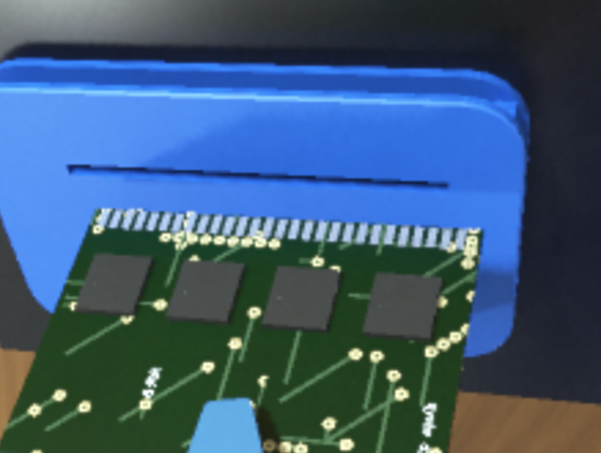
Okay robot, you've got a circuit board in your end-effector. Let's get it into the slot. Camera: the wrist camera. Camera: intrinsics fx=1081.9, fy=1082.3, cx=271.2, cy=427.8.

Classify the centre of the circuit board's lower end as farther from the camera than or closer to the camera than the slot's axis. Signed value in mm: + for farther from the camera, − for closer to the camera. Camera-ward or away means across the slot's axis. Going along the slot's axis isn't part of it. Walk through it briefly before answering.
Leading end at (281, 221), slot at (249, 178)
Gap along the axis ≈ 6.3 mm
Pushed straight in, it lands at (290, 193)
Its miss has a component of 0.0 px farther from the camera
Scale that way ≈ 5.09 px/mm
Offset = 0.0 / 5.09 = 0.0 mm
Final answer: 0.0
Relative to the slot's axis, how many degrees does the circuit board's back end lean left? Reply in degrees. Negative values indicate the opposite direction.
-2
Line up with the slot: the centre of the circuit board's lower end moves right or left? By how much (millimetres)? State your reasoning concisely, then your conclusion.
Leading end at (281, 221), slot at (249, 178)
Gap along the axis ≈ 6.3 mm
Pushed straight in, it lands at (290, 193)
Its miss has a component of 43.6 px right
Scale that way ≈ 6.66 px/mm
Offset = 43.6 / 6.66 = 6.5 mm
Final answer: left, 6.5 mm
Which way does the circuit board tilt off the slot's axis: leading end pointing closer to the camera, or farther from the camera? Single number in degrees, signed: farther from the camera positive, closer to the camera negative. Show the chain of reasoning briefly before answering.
Leading end at (281, 221)
30 mm back along its center line: (232, 388)
If it were straight, that would be at (232, 371)
The difference has a component of 16.7 px farther from the camera
At about 4.71 px/mm, that's 16.7 / 4.71 = 3.5 mm
Its back end leans asin(3.5 / 30) = 7° that way, so its leading end points closer to the camera
Final answer: -7
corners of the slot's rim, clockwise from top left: (69, 164), (444, 182), (444, 193), (72, 174)
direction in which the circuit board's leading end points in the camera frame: [0.22, -0.84, 0.50]
